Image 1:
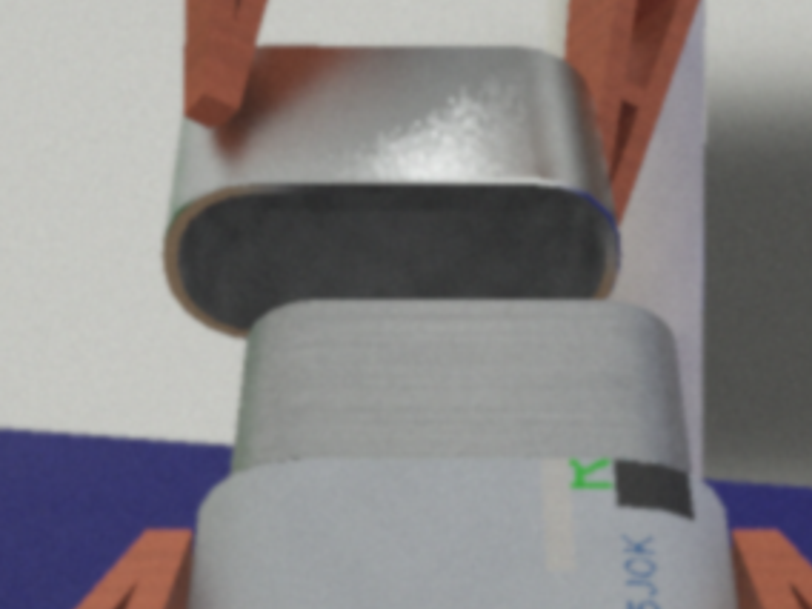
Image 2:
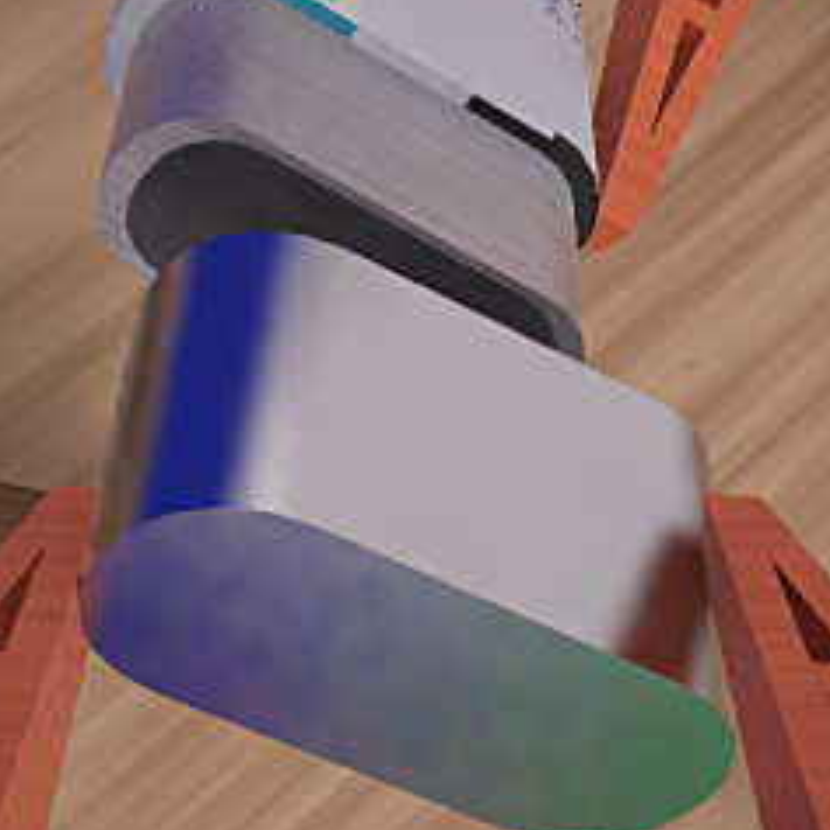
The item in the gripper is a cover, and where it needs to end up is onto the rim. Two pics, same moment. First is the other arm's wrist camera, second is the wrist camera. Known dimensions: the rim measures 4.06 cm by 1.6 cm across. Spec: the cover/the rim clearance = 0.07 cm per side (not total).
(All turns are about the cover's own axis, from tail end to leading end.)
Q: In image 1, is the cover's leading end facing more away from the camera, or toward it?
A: Toward

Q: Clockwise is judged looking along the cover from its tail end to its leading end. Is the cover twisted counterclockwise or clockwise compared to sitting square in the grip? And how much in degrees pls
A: Clockwise, 31 deg
